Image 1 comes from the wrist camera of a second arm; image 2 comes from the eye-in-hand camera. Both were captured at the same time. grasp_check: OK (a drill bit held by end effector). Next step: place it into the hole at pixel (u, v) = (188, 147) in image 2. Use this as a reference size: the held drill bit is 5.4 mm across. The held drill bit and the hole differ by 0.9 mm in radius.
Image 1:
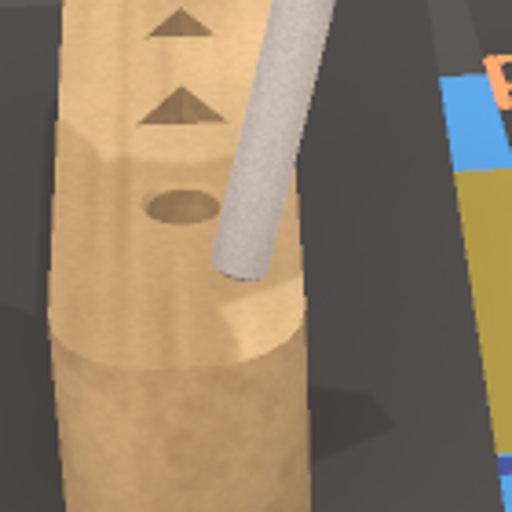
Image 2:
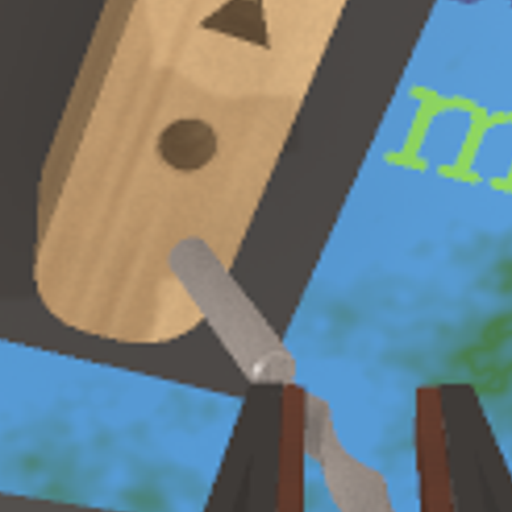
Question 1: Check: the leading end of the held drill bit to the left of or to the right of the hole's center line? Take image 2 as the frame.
left
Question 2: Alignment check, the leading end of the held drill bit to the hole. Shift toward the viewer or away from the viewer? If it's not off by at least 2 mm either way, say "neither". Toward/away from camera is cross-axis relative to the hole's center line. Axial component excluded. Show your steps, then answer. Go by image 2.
Image 2: leading end at (187, 254), hole at (188, 147)
Image 1: leading end at (238, 270), hole at (183, 202)
Let g be the gap along the axis, d the offset away from image 2's camera, and s the offset to the right in image 2
s ≈ -1.9 mm
In image 2 it looks 13.6 mm out along the axis: 0.44 g + 0.9 d + 0.01 s = 13.6
In image 1 it looks -6.5 mm out along the axis: 0.86 g - 0.45 d + 0.22 s = -6.5
Solving: g = 0.7 mm, d = 14.8 mm
=> toward
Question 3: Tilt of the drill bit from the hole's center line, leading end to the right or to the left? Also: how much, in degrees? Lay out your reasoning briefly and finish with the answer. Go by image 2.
Leading end at (187, 254)
50 mm back along its center line: (355, 483)
If it were straight, that would be at (219, 509)
The difference has a component of 138.7 px to the right
At about 10.12 px/mm, that's 138.7 / 10.12 = 13.7 mm
Its rear end leans asin(13.7 / 50) = 16° that way, so its leading end points to the left
=> 16° left
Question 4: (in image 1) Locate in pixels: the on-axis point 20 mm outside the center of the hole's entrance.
(172, 15)
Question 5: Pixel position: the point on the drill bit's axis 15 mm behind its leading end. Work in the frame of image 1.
(273, 124)
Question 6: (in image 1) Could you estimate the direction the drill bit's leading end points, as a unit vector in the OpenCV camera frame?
[-0.25, 0.82, 0.52]
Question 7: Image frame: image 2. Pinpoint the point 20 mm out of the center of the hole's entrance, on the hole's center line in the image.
(199, 225)
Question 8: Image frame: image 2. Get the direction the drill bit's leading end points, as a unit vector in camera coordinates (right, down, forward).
[-0.44, -0.36, 0.82]
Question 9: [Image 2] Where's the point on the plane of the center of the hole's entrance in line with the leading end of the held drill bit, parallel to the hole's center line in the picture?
(187, 251)
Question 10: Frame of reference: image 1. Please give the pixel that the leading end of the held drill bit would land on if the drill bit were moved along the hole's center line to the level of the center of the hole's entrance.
(238, 277)
